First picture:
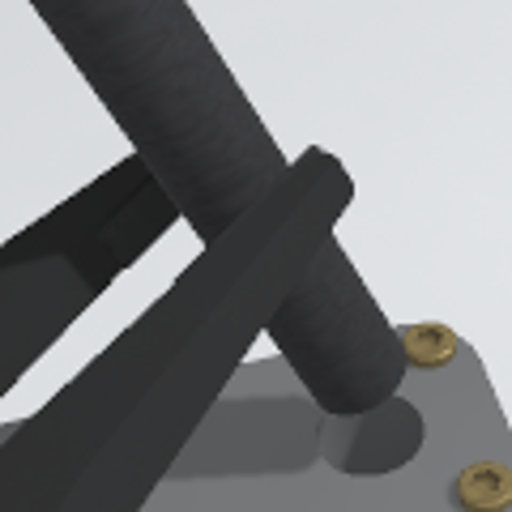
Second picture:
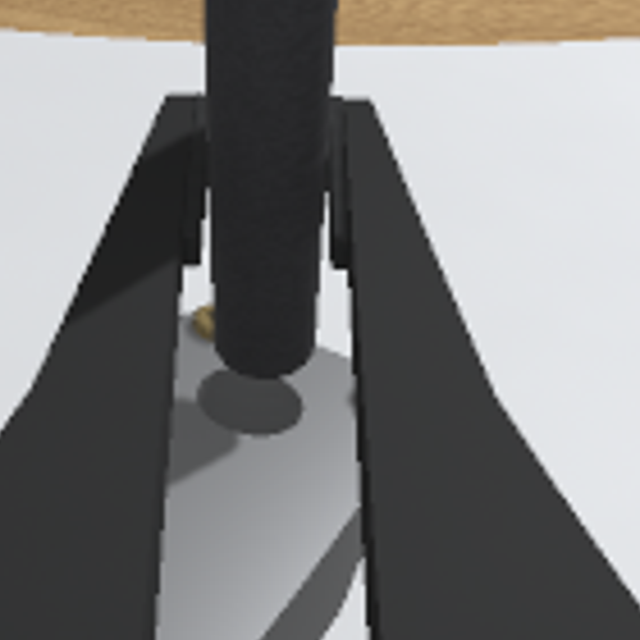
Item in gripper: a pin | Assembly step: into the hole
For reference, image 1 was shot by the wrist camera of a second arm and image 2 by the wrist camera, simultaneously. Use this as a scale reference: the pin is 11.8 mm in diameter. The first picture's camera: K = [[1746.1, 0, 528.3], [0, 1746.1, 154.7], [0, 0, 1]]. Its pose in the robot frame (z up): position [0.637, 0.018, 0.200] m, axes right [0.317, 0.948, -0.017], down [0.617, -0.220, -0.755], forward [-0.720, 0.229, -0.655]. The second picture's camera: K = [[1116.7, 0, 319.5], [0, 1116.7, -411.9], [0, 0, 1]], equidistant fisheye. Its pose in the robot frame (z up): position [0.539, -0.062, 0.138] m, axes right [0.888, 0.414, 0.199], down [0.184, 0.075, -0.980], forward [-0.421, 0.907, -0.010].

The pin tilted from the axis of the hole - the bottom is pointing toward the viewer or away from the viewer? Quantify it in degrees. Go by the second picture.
away, 17°
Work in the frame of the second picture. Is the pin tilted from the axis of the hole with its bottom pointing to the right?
yes
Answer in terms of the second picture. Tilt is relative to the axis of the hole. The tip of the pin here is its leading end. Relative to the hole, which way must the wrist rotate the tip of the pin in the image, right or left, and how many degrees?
Left, 7 degrees
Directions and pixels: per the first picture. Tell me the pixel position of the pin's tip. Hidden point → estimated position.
(363, 378)
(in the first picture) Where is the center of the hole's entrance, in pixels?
(369, 433)
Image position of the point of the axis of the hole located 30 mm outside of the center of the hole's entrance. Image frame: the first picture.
(348, 249)
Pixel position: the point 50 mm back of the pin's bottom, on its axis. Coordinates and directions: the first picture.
(159, 75)
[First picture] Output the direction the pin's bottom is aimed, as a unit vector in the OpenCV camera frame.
[0.32, 0.66, 0.68]
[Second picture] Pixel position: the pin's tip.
(264, 345)
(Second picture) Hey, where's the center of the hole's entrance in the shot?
(250, 400)
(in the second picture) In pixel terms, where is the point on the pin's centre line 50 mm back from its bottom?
(270, 33)
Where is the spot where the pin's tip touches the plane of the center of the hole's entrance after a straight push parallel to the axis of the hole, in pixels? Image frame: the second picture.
(250, 400)
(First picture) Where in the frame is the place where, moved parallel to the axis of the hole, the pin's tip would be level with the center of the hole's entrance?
(369, 433)
